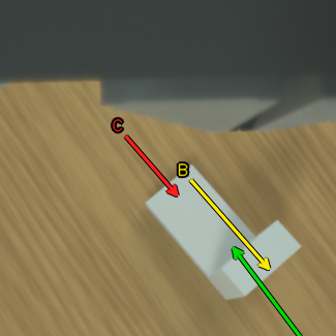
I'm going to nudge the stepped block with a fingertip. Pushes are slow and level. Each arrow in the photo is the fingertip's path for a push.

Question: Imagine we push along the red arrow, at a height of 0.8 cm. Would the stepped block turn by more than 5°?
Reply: No
